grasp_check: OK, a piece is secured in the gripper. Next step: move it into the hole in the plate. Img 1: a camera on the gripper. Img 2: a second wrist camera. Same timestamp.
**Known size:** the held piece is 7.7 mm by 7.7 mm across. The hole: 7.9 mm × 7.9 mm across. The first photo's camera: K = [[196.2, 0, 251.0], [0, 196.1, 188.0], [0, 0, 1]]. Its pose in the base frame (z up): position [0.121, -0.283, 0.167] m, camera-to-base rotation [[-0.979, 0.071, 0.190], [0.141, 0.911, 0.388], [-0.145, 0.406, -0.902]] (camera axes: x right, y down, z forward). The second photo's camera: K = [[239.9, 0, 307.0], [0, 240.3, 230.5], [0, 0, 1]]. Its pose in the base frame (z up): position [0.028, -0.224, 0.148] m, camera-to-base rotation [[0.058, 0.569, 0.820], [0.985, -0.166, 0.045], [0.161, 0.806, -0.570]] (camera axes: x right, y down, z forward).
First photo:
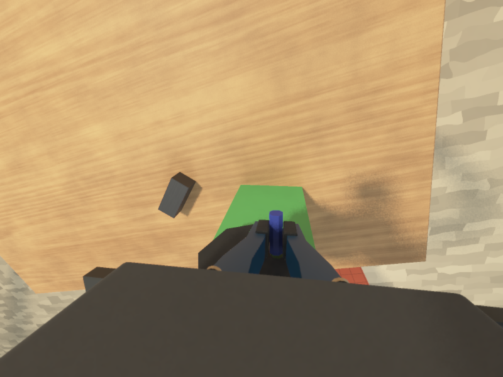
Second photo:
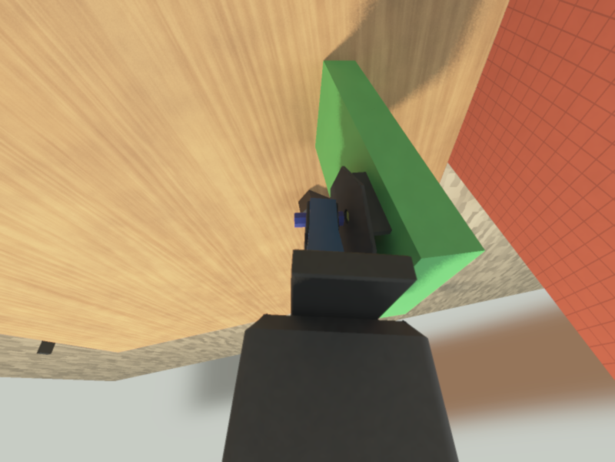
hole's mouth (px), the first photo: (277, 253)
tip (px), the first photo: (276, 251)
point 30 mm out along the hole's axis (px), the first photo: (278, 212)
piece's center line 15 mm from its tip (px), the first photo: (276, 230)
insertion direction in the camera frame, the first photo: [0.03, 0.91, 0.41]
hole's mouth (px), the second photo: (346, 216)
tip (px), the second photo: (342, 218)
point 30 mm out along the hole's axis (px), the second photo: (291, 221)
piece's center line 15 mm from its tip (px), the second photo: (314, 219)
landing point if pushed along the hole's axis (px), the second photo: (346, 217)
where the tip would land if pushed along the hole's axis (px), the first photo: (276, 254)

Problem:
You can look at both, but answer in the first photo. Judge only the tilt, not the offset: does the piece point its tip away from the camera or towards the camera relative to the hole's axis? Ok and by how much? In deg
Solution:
5° towards

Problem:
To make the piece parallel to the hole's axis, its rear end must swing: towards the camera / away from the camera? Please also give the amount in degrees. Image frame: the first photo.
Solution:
5° towards

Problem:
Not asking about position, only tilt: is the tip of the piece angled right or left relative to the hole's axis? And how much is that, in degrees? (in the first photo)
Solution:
2° right

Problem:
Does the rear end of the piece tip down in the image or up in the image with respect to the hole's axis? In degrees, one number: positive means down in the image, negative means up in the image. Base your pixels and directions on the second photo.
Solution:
-3

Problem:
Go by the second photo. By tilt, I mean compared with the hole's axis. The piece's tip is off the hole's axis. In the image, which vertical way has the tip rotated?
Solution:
Down
